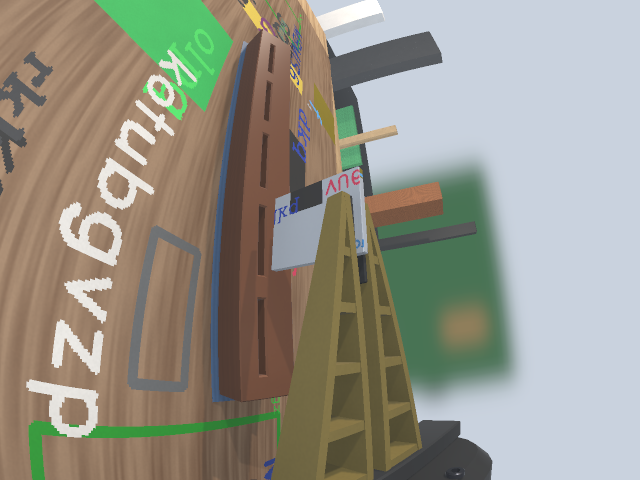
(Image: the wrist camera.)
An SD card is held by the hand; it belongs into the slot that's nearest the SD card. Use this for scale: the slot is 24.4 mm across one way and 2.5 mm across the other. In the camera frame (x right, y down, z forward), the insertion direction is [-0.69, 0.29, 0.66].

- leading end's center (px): [275, 233]
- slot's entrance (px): [262, 239]
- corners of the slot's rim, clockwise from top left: [260, 205], [265, 207], [265, 275], [258, 274]
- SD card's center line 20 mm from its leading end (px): [325, 218]
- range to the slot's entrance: 10.0 cm
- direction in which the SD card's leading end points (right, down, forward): [-0.78, 0.23, 0.59]
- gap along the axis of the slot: 7 mm
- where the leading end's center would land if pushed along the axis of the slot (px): [262, 239]

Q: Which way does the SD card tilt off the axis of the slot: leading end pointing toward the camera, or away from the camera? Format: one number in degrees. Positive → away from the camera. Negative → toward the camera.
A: -5.2

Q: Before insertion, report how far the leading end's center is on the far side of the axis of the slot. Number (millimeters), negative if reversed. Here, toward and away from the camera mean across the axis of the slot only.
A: 0

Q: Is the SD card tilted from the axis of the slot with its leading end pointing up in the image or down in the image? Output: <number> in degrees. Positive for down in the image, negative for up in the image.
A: -5.4

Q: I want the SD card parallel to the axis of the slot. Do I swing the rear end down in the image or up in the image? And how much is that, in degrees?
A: up, 5.4°

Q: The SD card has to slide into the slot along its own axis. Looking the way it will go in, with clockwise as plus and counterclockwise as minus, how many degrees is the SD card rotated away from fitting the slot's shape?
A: +2.2°

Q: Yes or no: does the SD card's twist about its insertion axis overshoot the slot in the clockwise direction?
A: Yes
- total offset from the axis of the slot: 0 mm
